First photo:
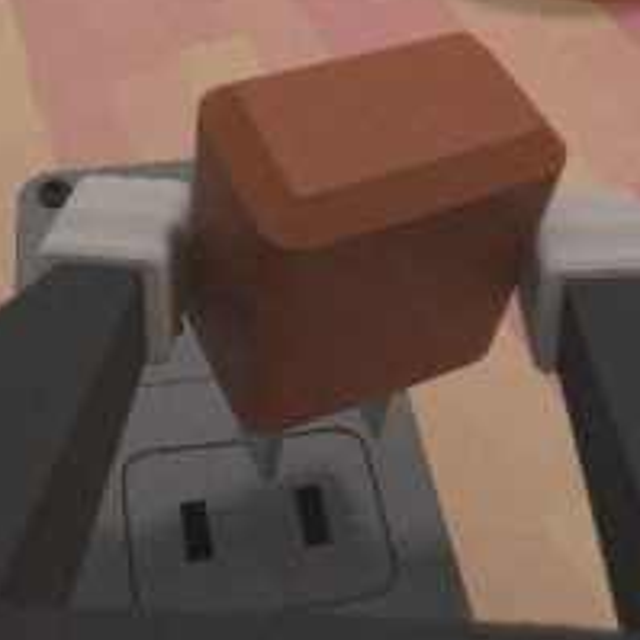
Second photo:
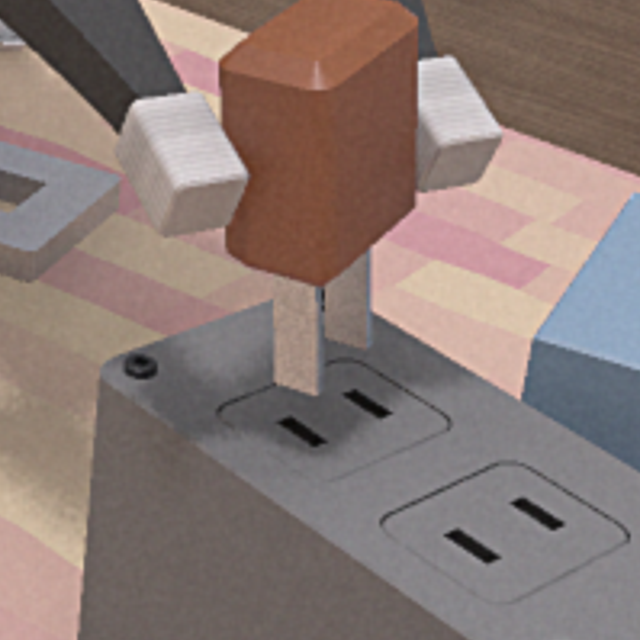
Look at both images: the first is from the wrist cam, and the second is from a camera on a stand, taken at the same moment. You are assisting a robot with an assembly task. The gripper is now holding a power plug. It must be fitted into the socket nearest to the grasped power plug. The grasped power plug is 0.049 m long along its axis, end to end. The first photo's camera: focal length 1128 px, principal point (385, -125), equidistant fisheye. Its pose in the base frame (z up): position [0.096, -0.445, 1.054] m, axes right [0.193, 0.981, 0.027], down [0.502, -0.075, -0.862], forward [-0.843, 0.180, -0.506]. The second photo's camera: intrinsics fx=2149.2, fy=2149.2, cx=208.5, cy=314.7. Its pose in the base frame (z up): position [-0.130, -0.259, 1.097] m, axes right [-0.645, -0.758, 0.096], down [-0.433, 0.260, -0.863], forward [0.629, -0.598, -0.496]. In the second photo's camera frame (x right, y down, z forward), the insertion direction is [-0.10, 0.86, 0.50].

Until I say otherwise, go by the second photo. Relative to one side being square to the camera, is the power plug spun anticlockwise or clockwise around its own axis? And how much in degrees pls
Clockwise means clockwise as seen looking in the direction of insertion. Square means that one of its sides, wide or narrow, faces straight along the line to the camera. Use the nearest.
Clockwise, 30.8°
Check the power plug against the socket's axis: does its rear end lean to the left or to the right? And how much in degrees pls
Left, 7.4°
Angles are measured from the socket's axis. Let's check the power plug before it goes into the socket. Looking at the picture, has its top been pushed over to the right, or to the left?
Left
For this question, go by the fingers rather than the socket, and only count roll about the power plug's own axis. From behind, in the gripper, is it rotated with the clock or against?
against
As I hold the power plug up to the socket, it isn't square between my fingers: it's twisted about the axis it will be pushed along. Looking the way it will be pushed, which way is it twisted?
Counterclockwise
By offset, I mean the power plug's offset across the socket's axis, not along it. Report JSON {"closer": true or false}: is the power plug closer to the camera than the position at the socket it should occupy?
{"closer": true}
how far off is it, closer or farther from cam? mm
closer, 7.4 mm
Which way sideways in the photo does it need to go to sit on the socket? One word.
right
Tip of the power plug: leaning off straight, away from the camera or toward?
Away
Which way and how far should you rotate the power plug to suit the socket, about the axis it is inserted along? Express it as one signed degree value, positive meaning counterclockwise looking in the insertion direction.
-15.5°
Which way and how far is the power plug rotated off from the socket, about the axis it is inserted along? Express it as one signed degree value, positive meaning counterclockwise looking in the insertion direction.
+15.5°
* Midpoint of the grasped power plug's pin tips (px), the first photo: (313, 436)
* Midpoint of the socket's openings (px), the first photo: (254, 523)
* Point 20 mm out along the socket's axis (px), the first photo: (242, 432)
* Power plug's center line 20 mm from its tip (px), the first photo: (337, 333)
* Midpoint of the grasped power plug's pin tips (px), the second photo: (324, 366)
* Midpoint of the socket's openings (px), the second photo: (335, 417)
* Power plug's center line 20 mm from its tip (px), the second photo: (322, 234)
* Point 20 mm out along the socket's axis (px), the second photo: (353, 291)
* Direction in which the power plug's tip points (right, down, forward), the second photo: [0.04, 0.85, 0.52]
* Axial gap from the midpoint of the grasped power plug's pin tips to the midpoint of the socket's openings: 12.3 mm
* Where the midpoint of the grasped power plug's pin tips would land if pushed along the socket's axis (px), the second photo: (312, 443)
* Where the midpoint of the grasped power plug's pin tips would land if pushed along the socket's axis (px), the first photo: (315, 491)
